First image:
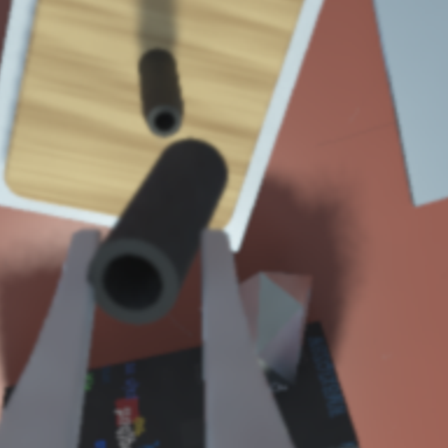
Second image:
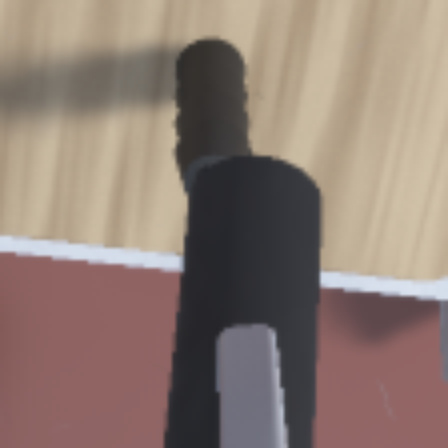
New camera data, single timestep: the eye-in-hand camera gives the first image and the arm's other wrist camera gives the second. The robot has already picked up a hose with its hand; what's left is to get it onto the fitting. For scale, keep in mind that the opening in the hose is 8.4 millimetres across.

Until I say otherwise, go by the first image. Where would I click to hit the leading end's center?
[192, 172]
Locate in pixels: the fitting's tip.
[164, 121]
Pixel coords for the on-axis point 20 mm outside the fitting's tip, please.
[171, 174]
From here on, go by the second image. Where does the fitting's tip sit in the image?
[213, 182]
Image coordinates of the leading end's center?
[255, 200]
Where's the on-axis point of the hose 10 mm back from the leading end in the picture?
[250, 280]
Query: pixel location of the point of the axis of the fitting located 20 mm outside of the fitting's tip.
[217, 290]
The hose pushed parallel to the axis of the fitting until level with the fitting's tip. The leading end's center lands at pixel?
[251, 141]
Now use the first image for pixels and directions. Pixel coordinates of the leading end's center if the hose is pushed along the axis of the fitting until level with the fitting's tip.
[187, 143]
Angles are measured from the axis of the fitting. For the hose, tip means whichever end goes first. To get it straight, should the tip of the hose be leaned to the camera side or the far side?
Lean it 8.8° to the camera side.
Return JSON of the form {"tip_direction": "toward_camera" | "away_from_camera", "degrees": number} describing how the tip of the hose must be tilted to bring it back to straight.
{"tip_direction": "toward_camera", "degrees": 8.8}
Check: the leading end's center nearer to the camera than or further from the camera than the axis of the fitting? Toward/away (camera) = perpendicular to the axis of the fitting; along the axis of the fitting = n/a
further
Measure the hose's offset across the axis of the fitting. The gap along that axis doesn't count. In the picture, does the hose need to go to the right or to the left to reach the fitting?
It needs to go to the left.
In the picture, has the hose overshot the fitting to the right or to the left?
It has overshot to the right.
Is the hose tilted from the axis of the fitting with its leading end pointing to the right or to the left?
right
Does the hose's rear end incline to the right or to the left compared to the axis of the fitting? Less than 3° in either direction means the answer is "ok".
left
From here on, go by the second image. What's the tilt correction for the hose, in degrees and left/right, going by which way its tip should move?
5.4° left
